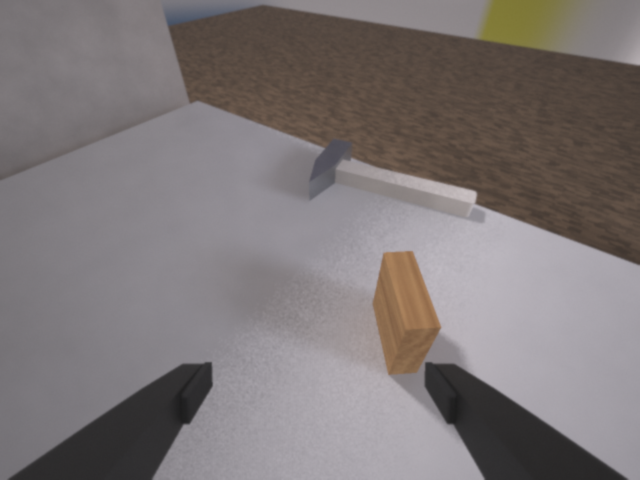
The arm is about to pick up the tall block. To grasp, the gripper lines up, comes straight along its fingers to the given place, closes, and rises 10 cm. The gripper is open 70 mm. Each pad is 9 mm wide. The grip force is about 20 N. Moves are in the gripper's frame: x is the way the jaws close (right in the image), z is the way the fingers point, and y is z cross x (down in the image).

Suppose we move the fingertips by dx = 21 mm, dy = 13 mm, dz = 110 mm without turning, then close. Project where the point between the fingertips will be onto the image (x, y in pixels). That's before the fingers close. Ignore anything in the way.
[349, 309]

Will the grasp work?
No
